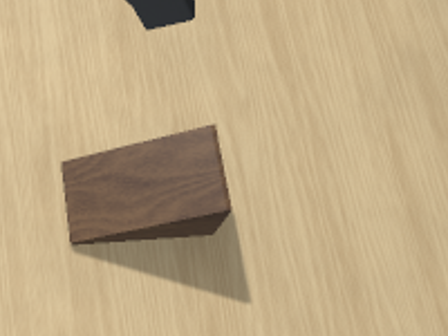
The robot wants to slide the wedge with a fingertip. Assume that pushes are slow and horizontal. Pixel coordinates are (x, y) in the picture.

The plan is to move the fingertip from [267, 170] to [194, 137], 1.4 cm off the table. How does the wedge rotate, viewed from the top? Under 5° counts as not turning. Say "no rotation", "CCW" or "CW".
CCW
